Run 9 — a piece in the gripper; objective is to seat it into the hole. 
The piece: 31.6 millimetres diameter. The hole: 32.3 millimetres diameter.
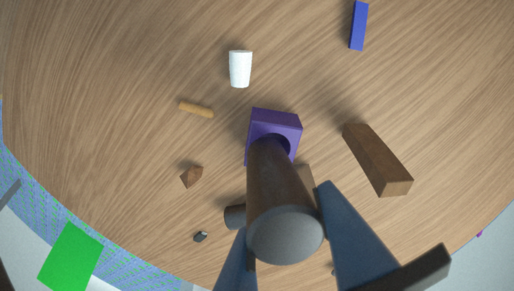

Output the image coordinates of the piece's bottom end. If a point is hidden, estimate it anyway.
x=265, y=154
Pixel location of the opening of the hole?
x=272, y=149
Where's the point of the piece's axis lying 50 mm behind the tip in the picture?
x=272, y=180
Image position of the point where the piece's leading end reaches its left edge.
x=249, y=156
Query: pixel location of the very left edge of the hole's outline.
x=253, y=150
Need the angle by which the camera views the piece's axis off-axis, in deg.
19°
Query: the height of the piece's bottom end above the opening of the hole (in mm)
7.7 mm
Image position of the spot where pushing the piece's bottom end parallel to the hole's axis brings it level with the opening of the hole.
x=265, y=149
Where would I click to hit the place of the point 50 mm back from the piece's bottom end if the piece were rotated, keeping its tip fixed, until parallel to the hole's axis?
x=268, y=198
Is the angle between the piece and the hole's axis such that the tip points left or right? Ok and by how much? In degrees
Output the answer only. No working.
left, 4°
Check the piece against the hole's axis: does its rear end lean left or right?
right
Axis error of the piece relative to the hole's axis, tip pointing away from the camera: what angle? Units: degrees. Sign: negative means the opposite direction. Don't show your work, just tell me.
16
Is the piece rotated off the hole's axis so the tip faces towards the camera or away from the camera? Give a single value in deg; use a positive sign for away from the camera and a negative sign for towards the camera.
16
